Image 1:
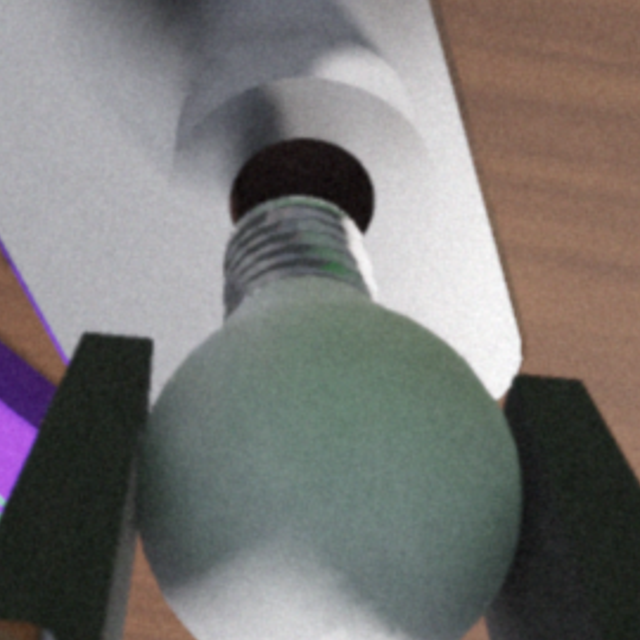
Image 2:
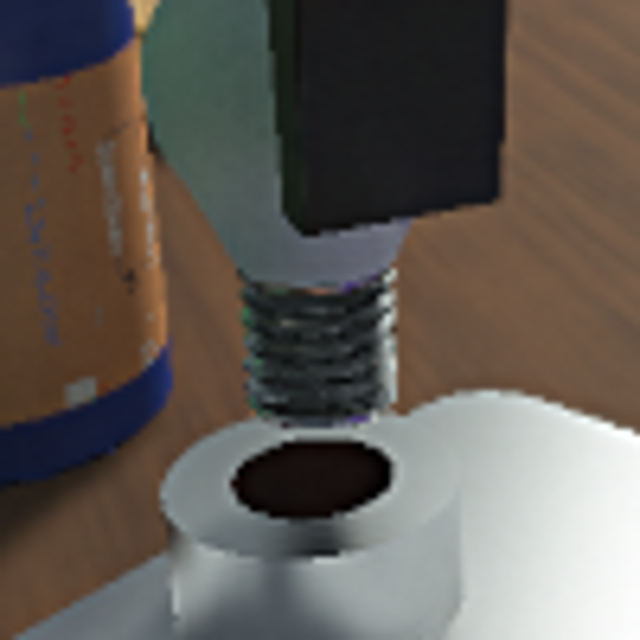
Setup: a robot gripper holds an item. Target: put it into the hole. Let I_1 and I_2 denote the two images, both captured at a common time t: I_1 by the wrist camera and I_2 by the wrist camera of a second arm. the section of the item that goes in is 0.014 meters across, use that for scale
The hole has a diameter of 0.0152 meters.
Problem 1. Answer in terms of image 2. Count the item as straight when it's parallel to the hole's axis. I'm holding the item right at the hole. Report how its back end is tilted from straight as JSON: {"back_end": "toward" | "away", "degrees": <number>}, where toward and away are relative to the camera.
{"back_end": "away", "degrees": 3}
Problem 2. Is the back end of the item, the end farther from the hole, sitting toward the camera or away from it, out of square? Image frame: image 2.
Away from it
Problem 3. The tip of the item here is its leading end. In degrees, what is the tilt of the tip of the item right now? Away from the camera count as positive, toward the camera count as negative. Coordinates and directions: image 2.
-3°
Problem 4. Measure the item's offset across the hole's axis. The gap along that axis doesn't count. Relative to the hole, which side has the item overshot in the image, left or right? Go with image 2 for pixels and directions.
Right
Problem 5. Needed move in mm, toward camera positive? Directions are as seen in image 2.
-0.8 mm
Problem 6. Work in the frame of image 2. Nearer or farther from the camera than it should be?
nearer
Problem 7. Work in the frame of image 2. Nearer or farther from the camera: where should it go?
farther
